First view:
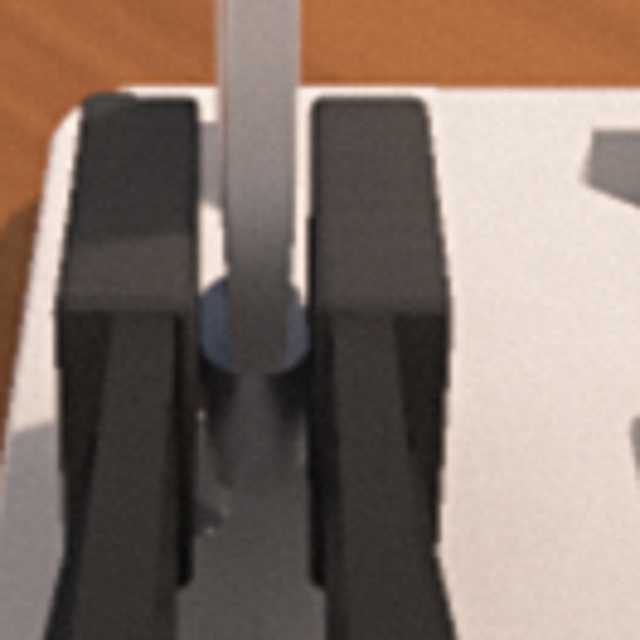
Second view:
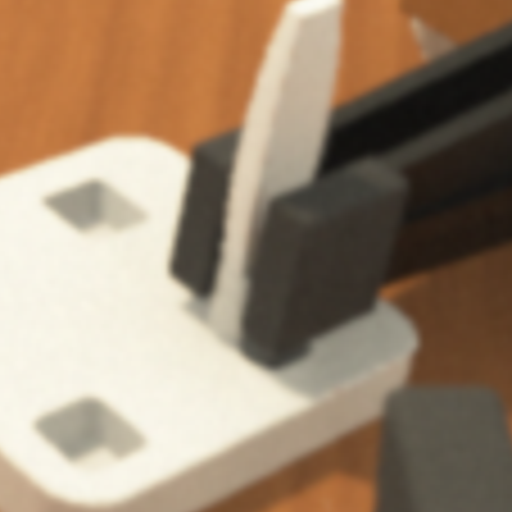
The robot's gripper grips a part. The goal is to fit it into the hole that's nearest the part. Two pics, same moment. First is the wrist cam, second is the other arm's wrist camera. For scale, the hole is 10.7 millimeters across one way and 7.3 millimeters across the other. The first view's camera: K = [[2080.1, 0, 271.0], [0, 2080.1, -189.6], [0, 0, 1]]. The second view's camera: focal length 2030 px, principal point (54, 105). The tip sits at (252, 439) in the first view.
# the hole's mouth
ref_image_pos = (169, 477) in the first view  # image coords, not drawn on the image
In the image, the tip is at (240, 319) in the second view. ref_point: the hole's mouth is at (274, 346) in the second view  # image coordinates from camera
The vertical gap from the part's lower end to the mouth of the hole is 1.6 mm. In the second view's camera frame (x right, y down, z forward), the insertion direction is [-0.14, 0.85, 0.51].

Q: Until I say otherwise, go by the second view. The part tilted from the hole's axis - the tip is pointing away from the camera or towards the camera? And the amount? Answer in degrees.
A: 0 degrees

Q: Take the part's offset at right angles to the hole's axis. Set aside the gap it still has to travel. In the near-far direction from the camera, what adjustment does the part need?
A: Move it nearer the camera.

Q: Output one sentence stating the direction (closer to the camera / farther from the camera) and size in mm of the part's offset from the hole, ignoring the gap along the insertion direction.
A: The part is 2 mm farther from the camera.

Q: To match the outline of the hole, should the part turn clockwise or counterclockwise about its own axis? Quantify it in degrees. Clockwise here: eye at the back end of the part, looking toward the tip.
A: Clockwise, 4 degrees

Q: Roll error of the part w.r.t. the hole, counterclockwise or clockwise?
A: Counterclockwise

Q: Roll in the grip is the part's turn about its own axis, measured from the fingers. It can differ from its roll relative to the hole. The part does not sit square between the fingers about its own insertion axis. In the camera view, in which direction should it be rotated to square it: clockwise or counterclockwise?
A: Clockwise

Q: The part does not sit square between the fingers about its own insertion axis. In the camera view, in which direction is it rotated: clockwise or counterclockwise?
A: Counterclockwise

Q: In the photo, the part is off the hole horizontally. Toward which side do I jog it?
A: The right side

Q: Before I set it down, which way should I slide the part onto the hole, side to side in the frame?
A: Right
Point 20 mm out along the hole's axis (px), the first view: (165, 228)
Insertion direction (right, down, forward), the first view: [-0.01, 0.89, 0.45]
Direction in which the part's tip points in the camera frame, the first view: [-0.01, 0.89, 0.45]
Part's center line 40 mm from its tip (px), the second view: (300, 64)
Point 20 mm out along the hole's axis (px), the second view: (304, 224)
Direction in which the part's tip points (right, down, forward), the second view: [-0.14, 0.85, 0.51]
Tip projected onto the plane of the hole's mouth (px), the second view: (238, 329)
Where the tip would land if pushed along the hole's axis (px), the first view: (252, 458)

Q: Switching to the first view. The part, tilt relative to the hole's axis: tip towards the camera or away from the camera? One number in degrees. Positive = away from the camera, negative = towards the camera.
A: 0
